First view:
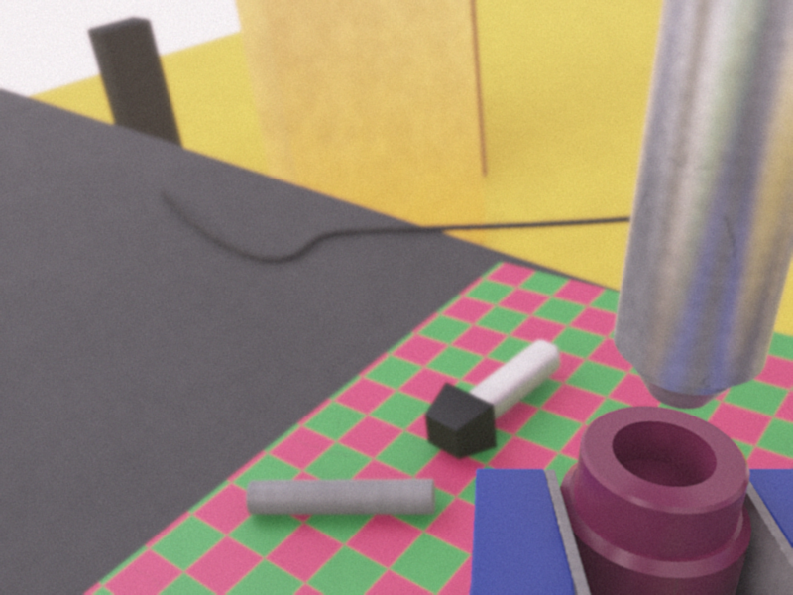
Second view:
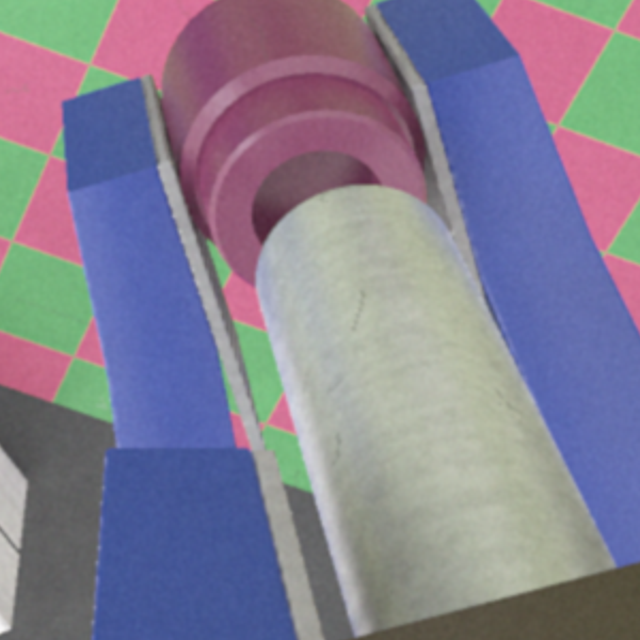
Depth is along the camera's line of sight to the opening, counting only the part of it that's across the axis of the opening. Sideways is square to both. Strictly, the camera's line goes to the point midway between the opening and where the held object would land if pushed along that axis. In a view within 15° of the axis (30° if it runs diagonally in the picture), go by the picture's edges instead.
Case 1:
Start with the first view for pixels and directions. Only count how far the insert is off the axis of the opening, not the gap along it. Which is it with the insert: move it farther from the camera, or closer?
Move it closer to the camera, 2 mm.
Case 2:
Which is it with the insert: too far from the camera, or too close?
Too far from the camera, 2 mm.
